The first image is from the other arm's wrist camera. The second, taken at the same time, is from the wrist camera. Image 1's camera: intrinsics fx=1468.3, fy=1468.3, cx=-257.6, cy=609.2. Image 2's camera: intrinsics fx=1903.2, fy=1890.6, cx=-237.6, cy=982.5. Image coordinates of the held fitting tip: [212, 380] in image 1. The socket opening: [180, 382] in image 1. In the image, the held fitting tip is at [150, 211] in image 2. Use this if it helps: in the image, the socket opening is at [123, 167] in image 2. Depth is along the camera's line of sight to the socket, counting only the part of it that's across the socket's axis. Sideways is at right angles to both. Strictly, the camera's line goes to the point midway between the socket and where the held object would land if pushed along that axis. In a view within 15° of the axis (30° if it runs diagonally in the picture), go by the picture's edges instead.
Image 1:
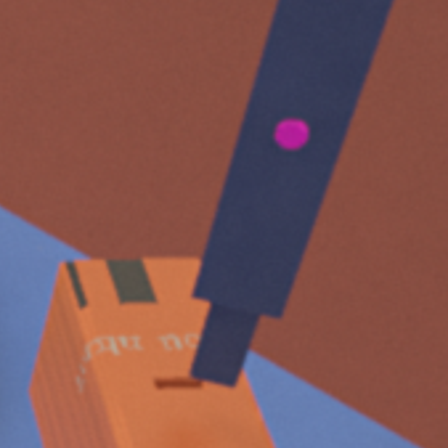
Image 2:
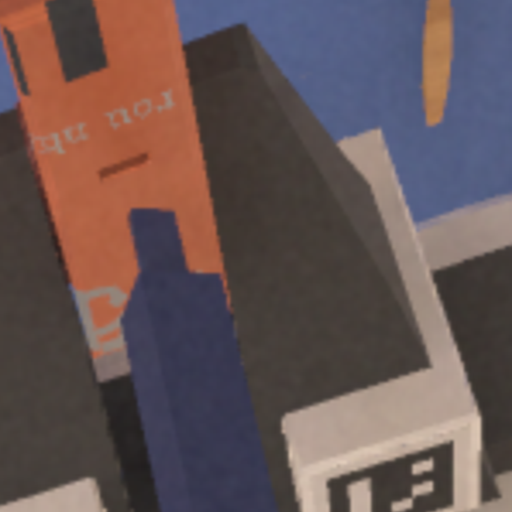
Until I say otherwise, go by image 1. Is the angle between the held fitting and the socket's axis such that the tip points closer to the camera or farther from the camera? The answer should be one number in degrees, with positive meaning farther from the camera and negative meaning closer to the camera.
1
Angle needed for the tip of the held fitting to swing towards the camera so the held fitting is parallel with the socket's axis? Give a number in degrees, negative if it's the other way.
1
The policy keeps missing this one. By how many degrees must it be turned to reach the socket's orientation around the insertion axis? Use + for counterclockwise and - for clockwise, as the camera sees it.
27°
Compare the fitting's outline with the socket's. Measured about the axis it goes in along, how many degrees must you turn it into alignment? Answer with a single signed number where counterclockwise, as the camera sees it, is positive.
+27 degrees
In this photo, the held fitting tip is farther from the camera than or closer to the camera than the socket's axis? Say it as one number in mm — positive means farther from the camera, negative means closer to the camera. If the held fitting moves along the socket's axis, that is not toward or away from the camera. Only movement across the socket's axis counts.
-2
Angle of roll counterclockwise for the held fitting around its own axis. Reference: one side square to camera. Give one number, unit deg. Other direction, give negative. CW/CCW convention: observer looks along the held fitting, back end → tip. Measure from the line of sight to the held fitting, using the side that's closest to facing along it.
0
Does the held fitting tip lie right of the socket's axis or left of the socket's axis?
Right
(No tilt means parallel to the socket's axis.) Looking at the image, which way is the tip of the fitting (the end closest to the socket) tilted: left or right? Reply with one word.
right
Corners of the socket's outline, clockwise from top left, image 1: [154, 379], [202, 378], [206, 386], [157, 387]
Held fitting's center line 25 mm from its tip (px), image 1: [306, 89]
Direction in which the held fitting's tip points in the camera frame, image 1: [0.01, 0.61, 0.79]
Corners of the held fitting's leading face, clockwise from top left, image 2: [131, 207], [171, 209], [169, 215], [129, 214]
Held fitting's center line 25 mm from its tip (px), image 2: [206, 457]
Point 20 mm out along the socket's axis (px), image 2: [177, 355]
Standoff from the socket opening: 3 mm
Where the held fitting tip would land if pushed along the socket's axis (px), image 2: [143, 188]
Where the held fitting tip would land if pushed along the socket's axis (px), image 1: [202, 406]
